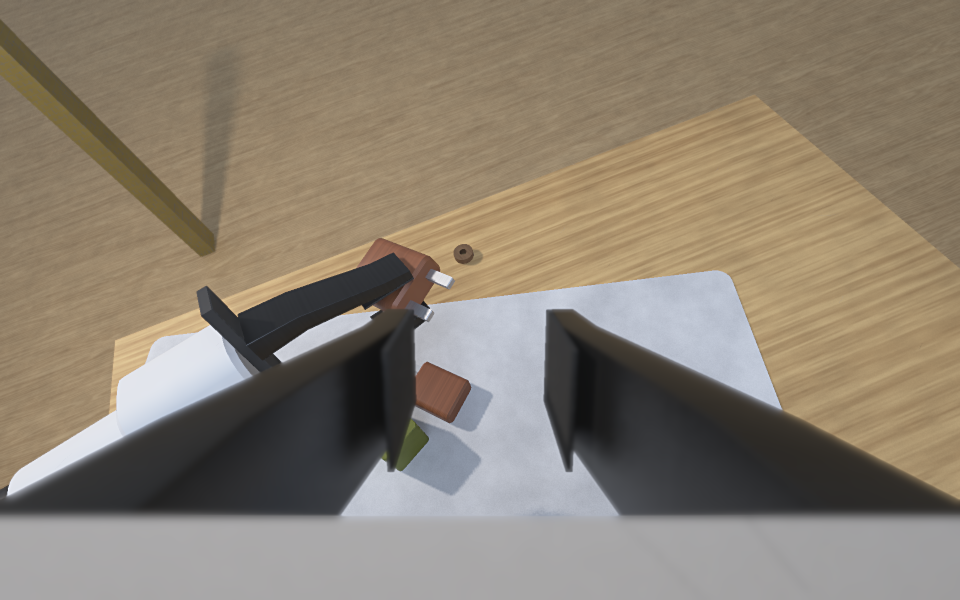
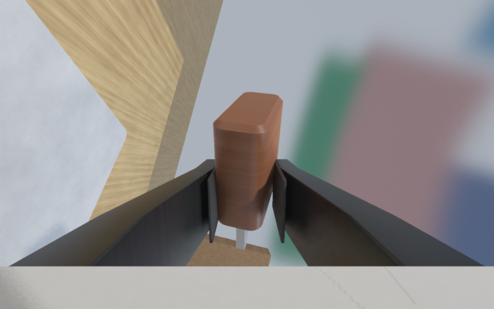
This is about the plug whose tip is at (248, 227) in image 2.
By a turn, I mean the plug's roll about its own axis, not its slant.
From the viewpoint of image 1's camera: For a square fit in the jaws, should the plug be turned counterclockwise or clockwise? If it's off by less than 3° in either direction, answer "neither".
Clockwise
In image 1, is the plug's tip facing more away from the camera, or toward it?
Toward
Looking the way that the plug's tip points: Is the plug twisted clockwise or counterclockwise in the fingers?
Clockwise
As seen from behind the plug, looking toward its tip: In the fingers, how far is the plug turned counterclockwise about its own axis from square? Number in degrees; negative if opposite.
-16
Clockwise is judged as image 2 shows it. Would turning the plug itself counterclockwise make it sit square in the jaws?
Yes
